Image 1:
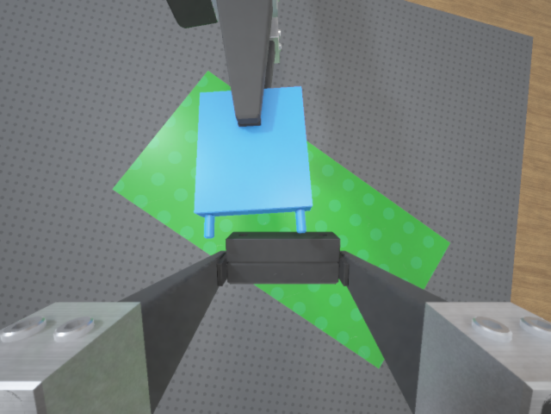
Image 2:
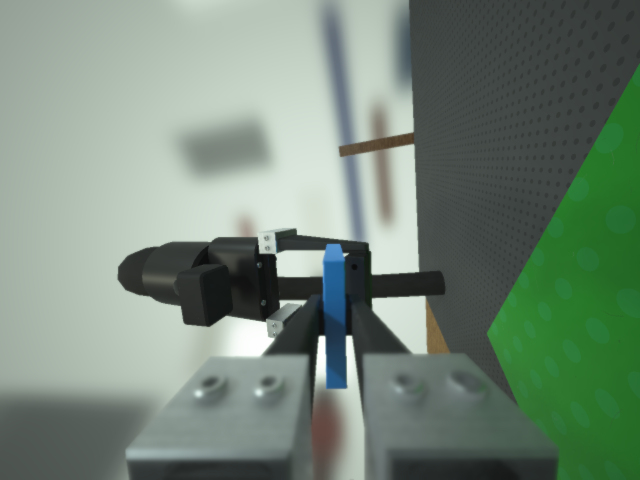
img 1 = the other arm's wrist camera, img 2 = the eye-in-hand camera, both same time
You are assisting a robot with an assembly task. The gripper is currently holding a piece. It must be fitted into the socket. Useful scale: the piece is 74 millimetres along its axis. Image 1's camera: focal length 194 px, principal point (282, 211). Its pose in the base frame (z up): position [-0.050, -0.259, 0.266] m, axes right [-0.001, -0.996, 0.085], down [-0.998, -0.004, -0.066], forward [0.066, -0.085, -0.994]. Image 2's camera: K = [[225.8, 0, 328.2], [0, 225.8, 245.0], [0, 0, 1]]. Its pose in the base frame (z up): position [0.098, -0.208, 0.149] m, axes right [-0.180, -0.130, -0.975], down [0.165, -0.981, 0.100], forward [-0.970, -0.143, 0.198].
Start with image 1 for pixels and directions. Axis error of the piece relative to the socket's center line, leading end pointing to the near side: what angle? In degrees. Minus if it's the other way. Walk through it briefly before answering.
If it were straight, the piece would be seen about 75° from end-on
It's seen about 97° from end-on
Its rear end leans 97 - 75 = 22° to the far side, so its leading end points to the near side
Final answer: 22
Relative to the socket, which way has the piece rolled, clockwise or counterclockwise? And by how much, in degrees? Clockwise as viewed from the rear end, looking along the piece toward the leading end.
1 degree clockwise
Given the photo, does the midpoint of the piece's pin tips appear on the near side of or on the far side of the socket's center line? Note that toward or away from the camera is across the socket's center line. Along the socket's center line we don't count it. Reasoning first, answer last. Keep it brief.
Image 1: leading end at (255, 235), socket at (282, 234)
Image 2: leading end at (334, 278), socket at (355, 295)
Let g be the gap along the axis, d the offset away from image 1's camera, and s the offset to the right in image 1
s ≈ -13.2 mm
In image 1 it looks -0.2 mm out along the axis: 0.97 g + 0.26 d + 0.02 s = -0.2
In image 2 it looks -18.5 mm across the axis (right is positive): 0.78 d + 0.62 s = -18.5
Solving: g = 3.6 mm, d = -13.2 mm
Final answer: Near side
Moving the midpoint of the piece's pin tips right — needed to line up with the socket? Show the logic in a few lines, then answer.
Leading end at (255, 235), socket at (282, 234)
Gap along the axis ≈ 3.5 mm
Pushed straight in, it lands at (255, 243)
Its miss has a component of 27.4 px left
Scale that way ≈ 2.08 px/mm
Offset = 27.4 / 2.08 = 13.2 mm
Final answer: Yes
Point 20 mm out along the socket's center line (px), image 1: (282, 196)
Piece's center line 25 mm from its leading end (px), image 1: (254, 182)
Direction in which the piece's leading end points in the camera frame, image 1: [0.06, 0.97, -0.23]
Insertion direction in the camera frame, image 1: [0.00, 0.99, 0.14]
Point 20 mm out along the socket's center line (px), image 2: (346, 306)
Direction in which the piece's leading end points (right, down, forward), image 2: [0.02, -0.11, 0.99]
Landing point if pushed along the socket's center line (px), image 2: (335, 277)
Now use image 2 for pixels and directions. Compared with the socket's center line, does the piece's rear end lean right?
Yes
